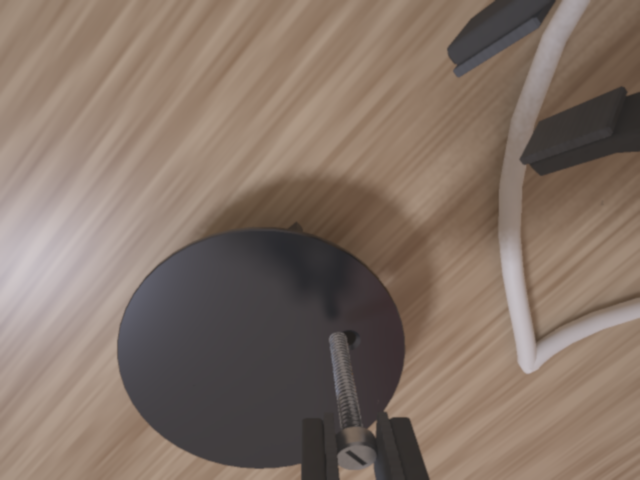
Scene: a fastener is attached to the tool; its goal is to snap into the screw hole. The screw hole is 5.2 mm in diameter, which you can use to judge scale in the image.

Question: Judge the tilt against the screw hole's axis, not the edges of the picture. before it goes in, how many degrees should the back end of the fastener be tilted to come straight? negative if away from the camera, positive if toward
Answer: +8°
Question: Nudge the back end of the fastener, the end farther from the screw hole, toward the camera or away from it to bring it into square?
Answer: Toward the camera
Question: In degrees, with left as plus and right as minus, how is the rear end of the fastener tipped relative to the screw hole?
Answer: +2°
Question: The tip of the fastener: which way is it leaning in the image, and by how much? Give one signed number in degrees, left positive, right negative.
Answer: -2°
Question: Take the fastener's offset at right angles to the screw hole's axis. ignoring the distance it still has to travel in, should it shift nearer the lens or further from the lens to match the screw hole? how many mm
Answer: further from the lens, 6.4 mm
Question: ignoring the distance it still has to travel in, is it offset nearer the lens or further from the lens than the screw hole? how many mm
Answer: nearer the lens, 6.4 mm
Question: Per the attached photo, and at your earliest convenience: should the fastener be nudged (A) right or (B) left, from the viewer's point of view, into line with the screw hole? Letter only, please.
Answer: A
